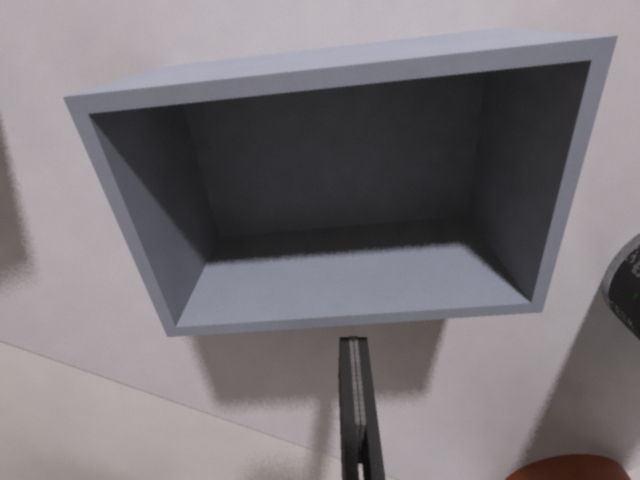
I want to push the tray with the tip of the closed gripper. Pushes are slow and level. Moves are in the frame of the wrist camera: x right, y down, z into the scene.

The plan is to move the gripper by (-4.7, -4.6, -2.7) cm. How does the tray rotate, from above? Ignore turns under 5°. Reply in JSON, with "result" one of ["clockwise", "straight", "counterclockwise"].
{"result": "clockwise"}

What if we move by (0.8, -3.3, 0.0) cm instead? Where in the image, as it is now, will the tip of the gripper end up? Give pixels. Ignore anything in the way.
(373, 266)

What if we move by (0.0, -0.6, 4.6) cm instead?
(343, 313)

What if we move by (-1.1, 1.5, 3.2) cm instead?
(322, 365)

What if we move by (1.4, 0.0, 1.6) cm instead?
(383, 343)

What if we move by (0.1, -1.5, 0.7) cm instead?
(352, 310)

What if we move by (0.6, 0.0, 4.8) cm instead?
(355, 325)

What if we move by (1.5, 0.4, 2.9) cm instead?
(380, 344)

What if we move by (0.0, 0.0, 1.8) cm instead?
(348, 342)
